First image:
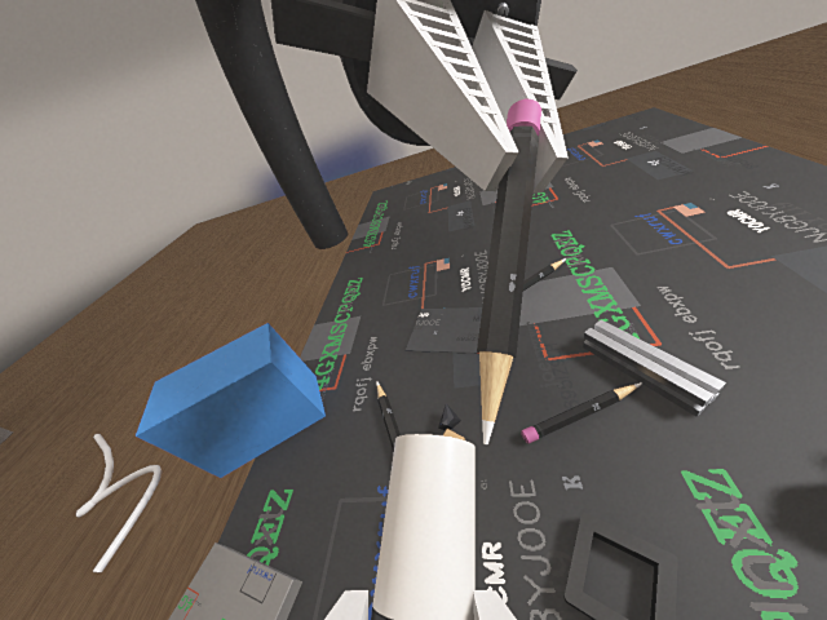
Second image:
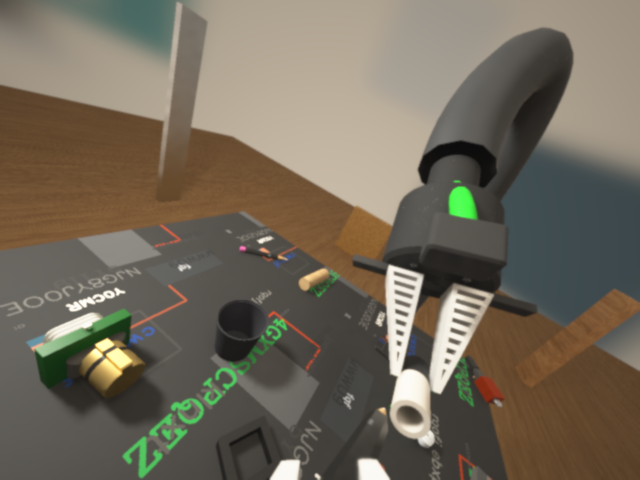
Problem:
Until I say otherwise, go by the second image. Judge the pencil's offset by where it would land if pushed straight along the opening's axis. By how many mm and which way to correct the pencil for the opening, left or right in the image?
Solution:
12.3 mm right
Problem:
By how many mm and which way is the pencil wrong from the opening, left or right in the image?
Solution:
12.3 mm left
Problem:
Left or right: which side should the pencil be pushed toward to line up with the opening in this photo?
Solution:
right
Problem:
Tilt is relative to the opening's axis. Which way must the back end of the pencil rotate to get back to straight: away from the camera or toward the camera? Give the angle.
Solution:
Away from the camera, 21.8°
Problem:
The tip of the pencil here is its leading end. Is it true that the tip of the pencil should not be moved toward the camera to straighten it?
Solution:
No
